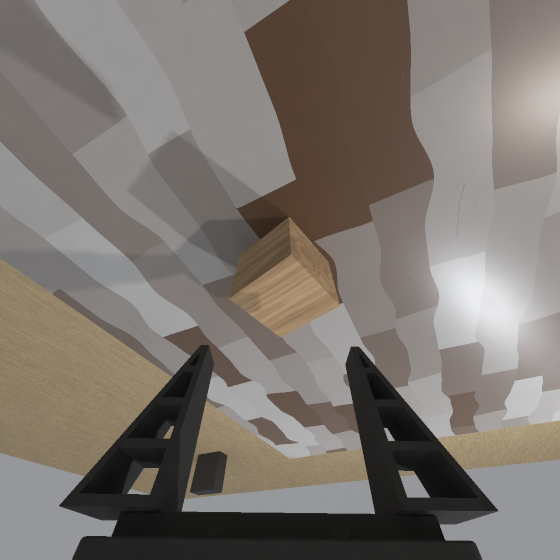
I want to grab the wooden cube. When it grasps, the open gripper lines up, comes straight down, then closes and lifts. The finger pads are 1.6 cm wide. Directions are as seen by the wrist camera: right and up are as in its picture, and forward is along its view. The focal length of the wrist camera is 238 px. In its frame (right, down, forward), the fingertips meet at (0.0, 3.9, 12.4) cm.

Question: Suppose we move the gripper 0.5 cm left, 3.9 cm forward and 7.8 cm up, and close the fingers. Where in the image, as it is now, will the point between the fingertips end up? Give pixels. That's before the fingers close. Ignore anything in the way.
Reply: (271, 223)

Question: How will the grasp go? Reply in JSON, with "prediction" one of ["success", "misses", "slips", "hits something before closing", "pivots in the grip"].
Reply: {"prediction": "slips"}
